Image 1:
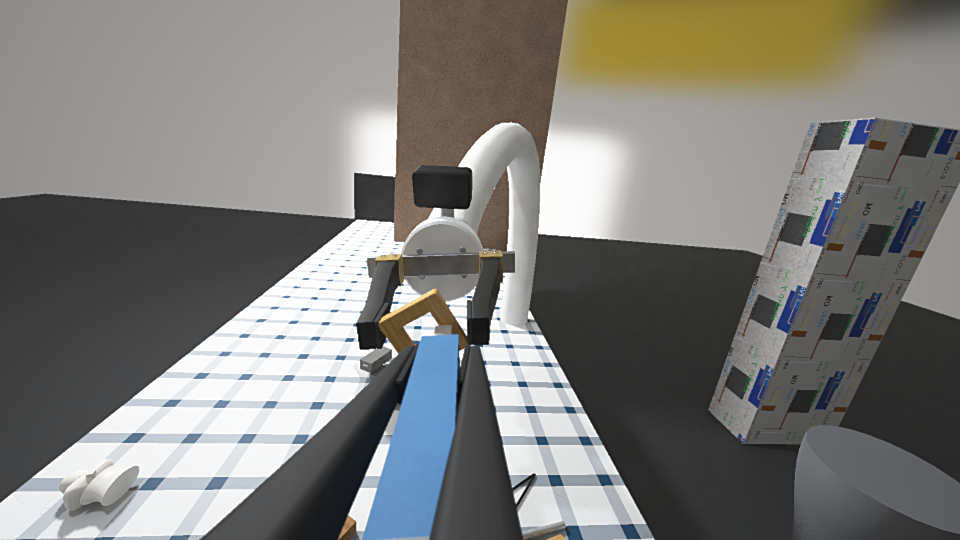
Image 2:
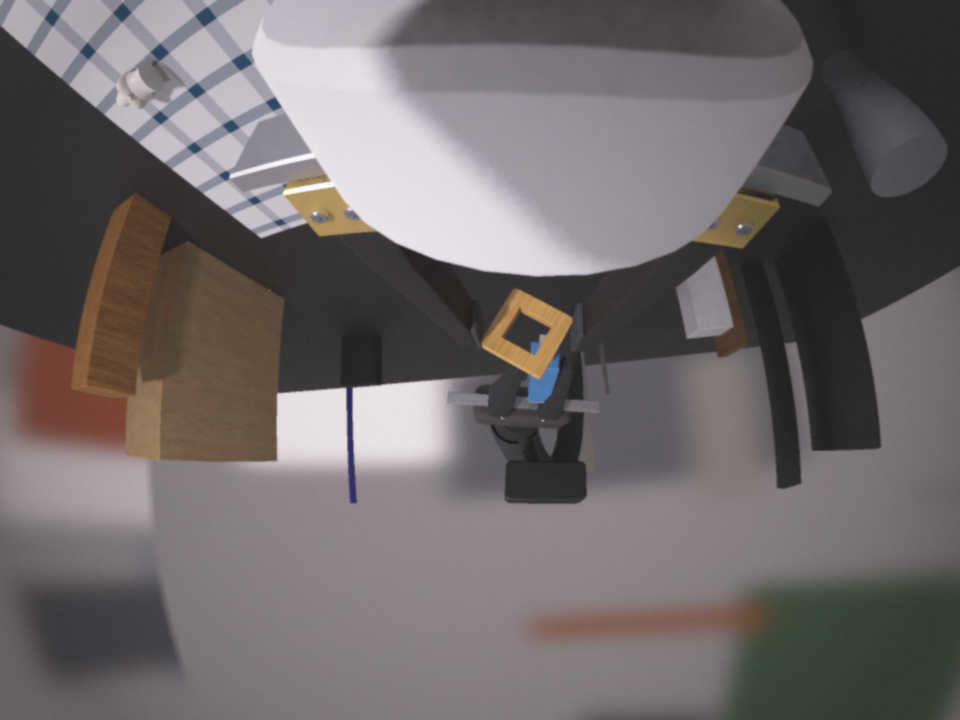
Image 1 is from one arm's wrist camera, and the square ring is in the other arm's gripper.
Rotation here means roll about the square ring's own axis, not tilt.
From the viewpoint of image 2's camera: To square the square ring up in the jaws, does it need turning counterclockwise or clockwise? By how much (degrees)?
Counterclockwise, 28°
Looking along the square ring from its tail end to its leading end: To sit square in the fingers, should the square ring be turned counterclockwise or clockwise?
Counterclockwise
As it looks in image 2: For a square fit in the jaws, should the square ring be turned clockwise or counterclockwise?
Counterclockwise
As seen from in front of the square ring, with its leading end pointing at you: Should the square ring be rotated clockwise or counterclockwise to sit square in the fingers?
Clockwise
